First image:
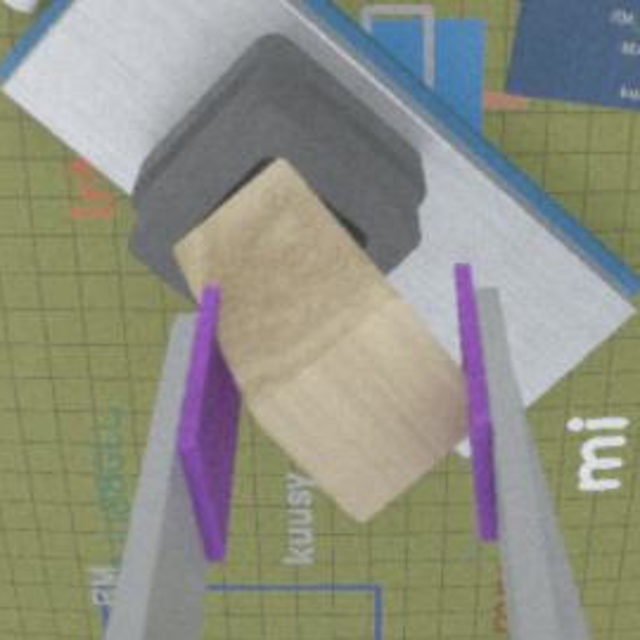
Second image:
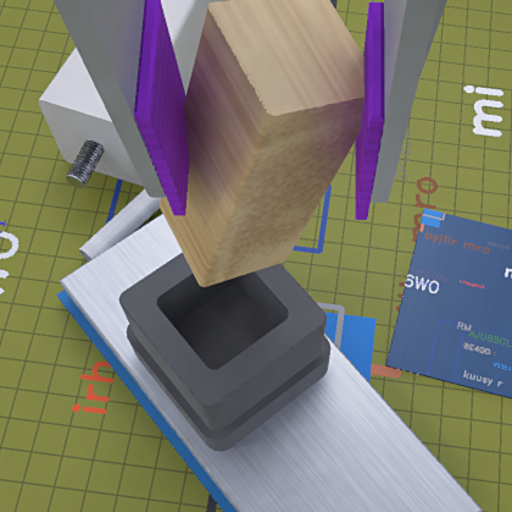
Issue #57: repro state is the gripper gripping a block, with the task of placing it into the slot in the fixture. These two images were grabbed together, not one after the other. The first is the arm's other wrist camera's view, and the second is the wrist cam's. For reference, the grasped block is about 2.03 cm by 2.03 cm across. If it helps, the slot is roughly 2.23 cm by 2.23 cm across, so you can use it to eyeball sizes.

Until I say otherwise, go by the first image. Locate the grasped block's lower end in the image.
[269, 251]
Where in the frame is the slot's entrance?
[273, 243]
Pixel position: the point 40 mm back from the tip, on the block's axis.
[353, 377]
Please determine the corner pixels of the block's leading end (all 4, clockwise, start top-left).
[170, 249], [281, 155], [365, 253], [258, 343]
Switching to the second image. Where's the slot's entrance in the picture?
[222, 307]
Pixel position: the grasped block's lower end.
[224, 232]
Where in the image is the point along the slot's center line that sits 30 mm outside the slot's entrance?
[209, 237]
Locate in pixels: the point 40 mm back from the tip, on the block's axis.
[279, 94]
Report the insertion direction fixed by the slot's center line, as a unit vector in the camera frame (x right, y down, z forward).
[-0.04, 0.36, 0.93]
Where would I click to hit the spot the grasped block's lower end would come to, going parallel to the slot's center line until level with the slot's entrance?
[230, 275]
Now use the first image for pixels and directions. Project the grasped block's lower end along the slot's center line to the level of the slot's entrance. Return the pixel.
[274, 196]
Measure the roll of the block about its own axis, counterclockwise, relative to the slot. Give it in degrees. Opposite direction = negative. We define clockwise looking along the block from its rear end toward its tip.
-11
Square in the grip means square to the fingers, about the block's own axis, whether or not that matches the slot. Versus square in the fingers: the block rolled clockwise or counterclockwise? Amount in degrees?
counterclockwise, 30°
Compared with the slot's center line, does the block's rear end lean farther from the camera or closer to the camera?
closer
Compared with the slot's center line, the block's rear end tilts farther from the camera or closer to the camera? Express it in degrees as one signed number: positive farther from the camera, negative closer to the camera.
-7
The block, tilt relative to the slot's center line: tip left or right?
left
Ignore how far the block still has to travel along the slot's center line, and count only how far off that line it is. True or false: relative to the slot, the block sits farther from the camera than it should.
False
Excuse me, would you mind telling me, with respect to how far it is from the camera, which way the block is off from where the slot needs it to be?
Too near the camera
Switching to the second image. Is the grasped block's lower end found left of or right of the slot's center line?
right
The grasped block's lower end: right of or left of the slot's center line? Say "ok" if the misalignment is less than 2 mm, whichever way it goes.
right
